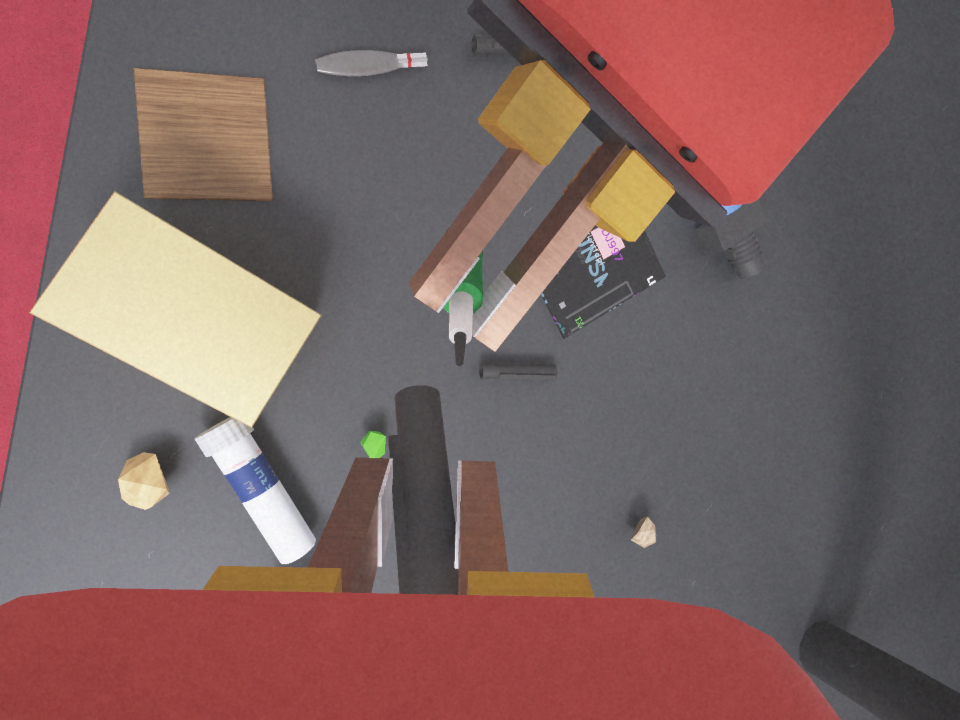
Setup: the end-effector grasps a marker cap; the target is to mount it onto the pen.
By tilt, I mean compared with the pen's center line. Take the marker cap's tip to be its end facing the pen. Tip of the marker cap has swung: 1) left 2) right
1

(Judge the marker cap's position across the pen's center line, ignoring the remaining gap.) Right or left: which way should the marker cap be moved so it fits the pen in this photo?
right

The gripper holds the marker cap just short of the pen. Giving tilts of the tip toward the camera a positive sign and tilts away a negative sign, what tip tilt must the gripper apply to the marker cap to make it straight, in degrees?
-18°

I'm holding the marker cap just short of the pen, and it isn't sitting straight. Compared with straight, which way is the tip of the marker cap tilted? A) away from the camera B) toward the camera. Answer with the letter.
B

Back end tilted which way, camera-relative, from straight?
Away from the camera.
